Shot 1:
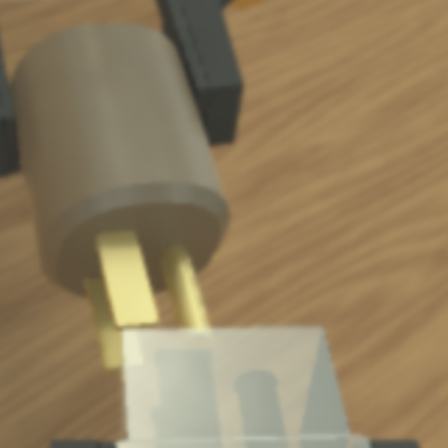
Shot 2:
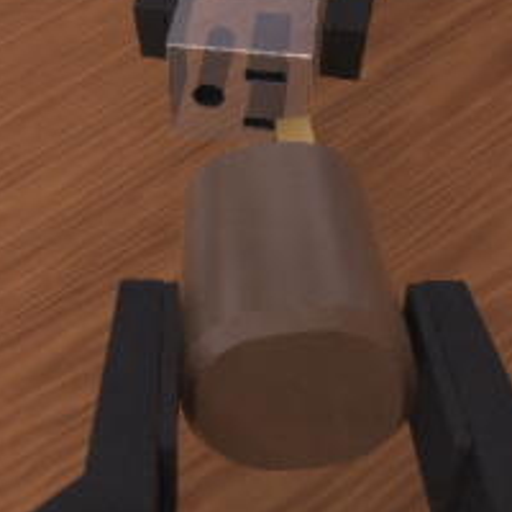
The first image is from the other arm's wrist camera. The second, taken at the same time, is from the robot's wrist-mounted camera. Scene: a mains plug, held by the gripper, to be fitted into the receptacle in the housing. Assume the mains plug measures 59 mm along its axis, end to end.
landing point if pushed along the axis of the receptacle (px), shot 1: (167, 398)
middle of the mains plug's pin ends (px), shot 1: (162, 346)
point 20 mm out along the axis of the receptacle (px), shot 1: (202, 289)
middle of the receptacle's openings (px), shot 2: (238, 99)
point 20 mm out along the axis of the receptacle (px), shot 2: (224, 176)
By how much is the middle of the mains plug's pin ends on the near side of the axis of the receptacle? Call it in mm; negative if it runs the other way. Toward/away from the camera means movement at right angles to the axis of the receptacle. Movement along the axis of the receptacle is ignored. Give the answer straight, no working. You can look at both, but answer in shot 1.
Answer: -1.9
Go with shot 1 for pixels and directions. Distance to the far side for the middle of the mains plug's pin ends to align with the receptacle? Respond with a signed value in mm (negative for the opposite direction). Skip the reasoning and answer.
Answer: -1.9
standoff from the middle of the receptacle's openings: 10.4 mm
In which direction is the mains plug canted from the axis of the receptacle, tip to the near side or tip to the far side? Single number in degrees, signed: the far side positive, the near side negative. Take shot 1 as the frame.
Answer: +14
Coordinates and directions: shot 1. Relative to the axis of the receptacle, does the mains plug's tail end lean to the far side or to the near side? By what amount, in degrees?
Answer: 14 degrees to the near side
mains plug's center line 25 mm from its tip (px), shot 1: (129, 220)
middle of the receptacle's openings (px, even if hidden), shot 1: (215, 385)
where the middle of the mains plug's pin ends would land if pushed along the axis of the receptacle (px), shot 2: (272, 113)
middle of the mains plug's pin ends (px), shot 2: (267, 151)
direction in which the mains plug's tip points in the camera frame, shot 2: [-0.01, -0.53, 0.85]
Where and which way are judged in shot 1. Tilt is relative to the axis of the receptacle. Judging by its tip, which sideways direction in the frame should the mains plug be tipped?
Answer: Left
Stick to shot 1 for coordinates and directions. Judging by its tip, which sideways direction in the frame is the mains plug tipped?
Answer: Right
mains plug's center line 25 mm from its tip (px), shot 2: (278, 237)
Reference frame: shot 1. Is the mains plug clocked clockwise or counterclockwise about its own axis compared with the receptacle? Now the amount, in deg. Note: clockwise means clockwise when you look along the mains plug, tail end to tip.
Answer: 7 degrees counterclockwise
